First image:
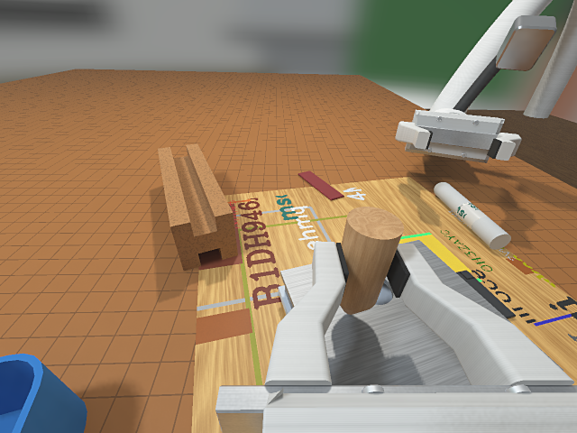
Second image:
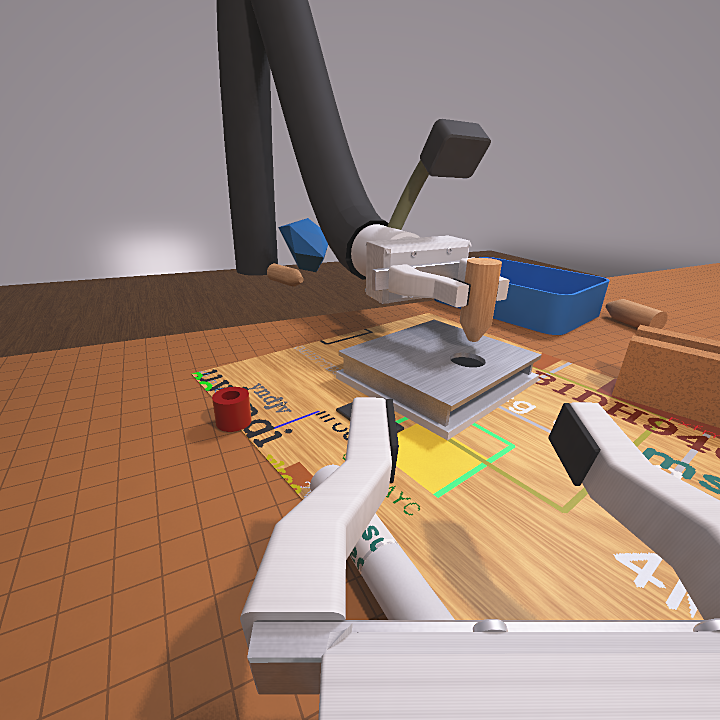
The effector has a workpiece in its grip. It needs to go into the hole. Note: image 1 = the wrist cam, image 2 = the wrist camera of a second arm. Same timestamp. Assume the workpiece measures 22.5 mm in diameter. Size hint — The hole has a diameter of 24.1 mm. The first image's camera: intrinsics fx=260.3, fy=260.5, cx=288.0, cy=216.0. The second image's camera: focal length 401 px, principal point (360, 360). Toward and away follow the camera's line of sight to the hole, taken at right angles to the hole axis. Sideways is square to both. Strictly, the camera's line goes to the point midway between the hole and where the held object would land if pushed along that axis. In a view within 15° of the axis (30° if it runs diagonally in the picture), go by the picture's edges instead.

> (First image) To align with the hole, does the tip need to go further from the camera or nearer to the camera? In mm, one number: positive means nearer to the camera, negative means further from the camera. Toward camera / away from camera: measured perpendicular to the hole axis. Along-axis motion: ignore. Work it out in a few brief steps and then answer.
The first image: tip at (349, 308), hole at (372, 288)
The second image: tip at (473, 339), hole at (467, 359)
Let g be the gap along the axis, d the offset away from the first image's camera, and s the offset to the right in the first image
s ≈ -8.8 mm
In the first image it looks -14.4 mm out along the axis: 0.68 g + 0.73 d + 0.03 s = -14.4
In the second image it looks 15.0 mm out along the axis: 0.92 g - 0.38 d - 0.11 s = 15.0
Solving: g = 5.2 mm, d = -24.2 mm
Answer: -24.2
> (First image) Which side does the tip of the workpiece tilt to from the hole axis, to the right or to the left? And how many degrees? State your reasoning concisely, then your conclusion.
Tip at (349, 308)
50 mm back along its center line: (370, 235)
If it were straight, that would be at (368, 235)
The difference has a component of 2.1 px to the right
At about 2.48 px/mm, that's 2.1 / 2.48 = 0.8 mm
Its upper end leans asin(0.8 / 50) = 1° that way, so its tip points to the left
Answer: left, 1°
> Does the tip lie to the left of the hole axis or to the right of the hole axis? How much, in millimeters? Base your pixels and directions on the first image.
left, 8.8 mm
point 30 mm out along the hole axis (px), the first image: (384, 251)
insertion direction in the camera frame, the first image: [-0.02, 0.81, 0.58]
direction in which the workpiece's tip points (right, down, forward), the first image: [-0.05, 0.82, 0.57]
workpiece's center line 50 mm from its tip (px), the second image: (482, 271)
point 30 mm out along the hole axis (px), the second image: (474, 318)
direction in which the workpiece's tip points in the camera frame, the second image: [-0.01, 0.90, 0.44]
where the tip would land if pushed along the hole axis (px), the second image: (472, 346)
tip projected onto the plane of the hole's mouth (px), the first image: (347, 314)
